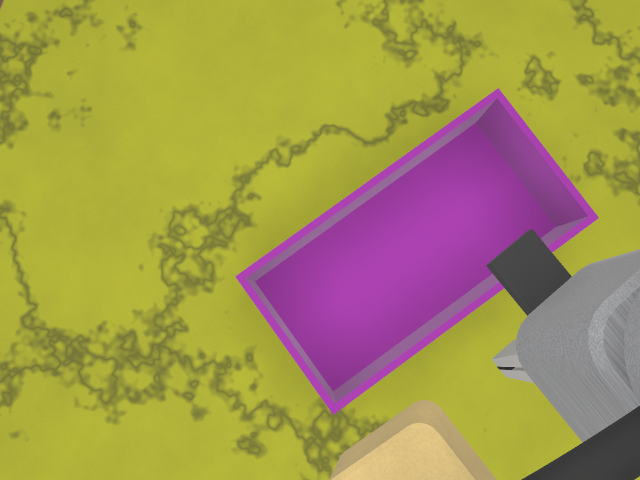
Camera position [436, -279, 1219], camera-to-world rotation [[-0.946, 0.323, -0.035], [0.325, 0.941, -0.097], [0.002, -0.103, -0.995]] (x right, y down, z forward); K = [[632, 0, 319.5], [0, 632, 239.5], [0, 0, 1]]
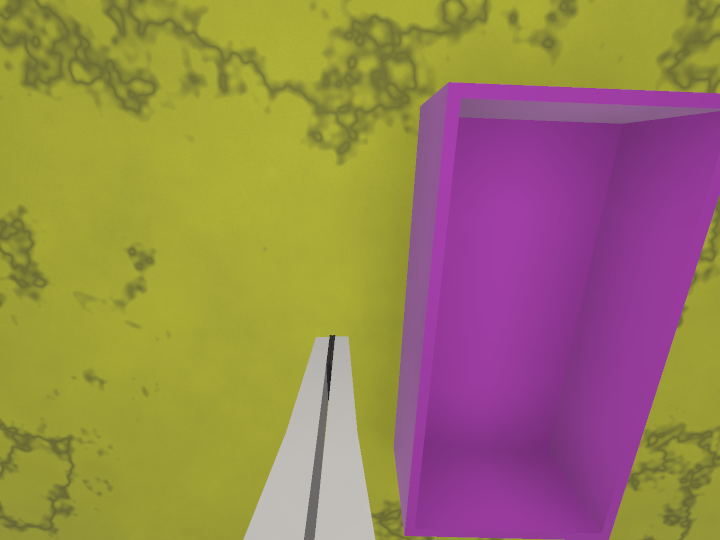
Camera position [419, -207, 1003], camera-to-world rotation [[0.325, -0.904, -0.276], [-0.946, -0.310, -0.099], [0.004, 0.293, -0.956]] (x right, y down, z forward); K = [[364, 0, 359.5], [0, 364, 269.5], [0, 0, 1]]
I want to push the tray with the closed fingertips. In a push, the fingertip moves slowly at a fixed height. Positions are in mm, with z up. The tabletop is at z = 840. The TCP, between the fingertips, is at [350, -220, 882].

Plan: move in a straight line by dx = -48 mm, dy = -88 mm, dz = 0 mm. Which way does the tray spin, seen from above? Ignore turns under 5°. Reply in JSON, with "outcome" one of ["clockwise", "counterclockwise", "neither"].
{"outcome": "counterclockwise"}

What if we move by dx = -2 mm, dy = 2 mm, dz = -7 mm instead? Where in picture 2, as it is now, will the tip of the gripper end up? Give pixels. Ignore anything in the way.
[328, 345]

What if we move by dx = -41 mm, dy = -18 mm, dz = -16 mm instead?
[345, 421]
